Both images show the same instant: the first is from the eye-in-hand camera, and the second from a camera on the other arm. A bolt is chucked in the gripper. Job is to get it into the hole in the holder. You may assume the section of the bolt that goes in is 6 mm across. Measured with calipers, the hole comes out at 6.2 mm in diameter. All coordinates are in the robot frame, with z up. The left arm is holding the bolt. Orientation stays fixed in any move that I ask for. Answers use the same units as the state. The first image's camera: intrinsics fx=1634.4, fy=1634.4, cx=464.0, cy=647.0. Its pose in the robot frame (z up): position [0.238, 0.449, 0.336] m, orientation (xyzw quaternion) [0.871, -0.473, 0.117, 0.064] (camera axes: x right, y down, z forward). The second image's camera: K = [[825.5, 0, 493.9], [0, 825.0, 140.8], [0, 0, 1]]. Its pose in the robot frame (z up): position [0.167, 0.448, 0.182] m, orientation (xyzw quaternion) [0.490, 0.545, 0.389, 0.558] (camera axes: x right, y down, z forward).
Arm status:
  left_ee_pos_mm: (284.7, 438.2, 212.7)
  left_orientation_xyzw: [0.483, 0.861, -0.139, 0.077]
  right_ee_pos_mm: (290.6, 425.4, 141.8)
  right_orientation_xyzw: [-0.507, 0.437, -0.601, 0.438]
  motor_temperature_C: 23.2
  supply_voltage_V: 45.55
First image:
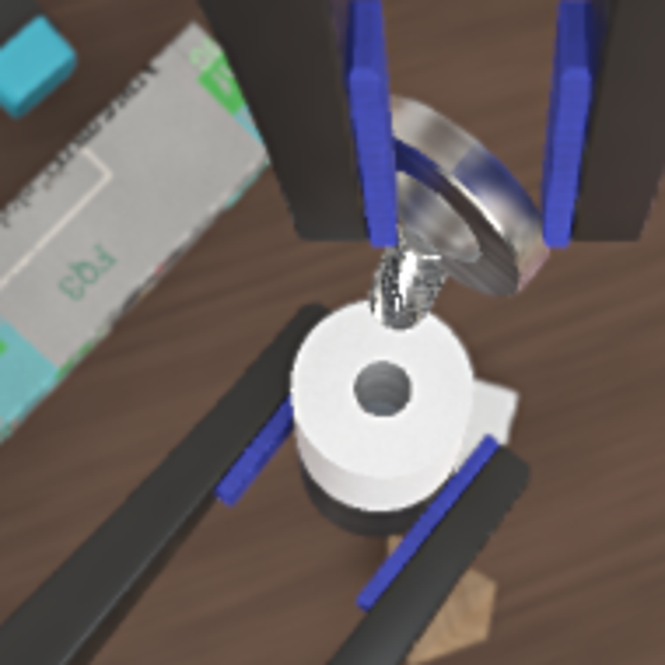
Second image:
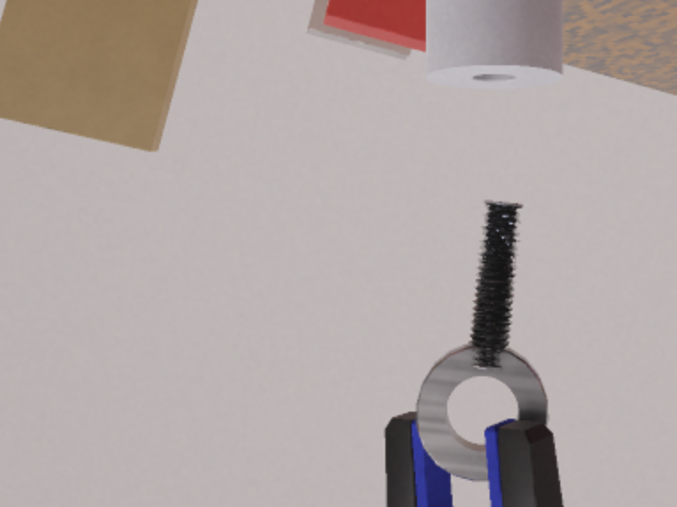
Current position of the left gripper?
(284.7, 438.2, 212.7)
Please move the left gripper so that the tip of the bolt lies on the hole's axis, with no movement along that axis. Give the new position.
(281.1, 437.3, 212.9)
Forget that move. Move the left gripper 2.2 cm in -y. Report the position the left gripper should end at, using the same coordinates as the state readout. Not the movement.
(284.7, 416.2, 212.7)
